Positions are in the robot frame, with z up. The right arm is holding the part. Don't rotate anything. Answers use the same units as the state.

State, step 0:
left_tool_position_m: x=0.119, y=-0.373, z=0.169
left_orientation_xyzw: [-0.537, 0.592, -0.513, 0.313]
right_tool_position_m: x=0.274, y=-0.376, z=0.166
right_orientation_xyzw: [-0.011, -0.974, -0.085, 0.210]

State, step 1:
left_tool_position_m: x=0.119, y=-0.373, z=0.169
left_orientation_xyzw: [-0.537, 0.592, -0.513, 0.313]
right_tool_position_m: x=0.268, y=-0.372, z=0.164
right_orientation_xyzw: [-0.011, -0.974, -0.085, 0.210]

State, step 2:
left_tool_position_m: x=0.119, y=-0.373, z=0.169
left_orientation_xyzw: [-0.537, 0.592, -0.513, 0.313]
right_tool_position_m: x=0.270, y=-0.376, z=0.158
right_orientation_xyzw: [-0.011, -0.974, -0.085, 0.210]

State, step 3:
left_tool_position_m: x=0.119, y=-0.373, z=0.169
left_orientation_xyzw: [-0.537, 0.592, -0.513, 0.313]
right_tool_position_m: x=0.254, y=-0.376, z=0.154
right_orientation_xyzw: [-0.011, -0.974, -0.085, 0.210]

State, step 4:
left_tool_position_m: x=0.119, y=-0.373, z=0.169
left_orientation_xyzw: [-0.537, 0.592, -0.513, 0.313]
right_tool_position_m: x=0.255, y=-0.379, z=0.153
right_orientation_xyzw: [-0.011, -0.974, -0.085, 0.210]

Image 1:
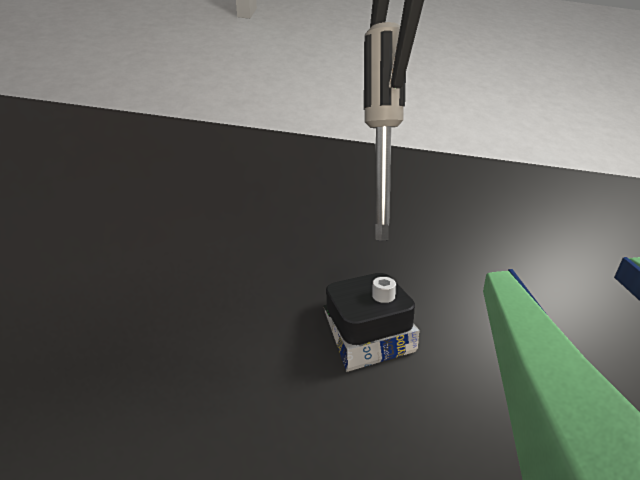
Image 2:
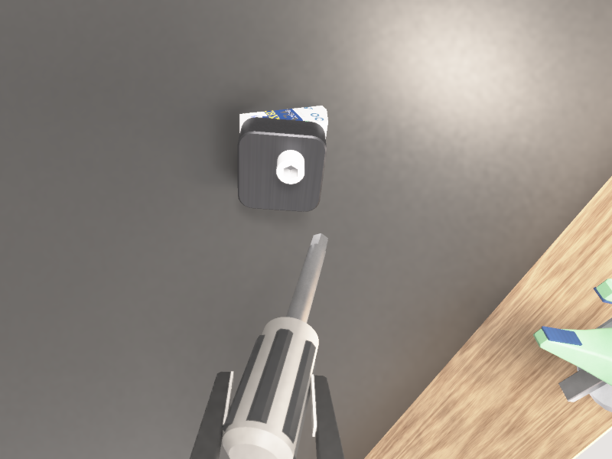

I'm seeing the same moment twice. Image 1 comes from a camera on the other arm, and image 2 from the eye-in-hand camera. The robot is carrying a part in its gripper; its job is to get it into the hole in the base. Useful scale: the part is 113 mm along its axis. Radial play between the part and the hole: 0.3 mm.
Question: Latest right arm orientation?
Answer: [-0.011, -0.974, -0.085, 0.210]

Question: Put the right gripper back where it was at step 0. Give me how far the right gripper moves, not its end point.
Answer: x=0.019, y=0.003, z=0.013

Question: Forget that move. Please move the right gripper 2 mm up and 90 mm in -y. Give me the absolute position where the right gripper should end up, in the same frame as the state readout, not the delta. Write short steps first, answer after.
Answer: Now at x=0.255, y=-0.379, z=0.153
Move by x=0.000, y=-0.090, z=0.002
x: 0.255 + 0.000 = 0.255
y: -0.379 - 0.090 = -0.469
z: 0.153 + 0.002 = 0.155
Answer: x=0.255, y=-0.469, z=0.155
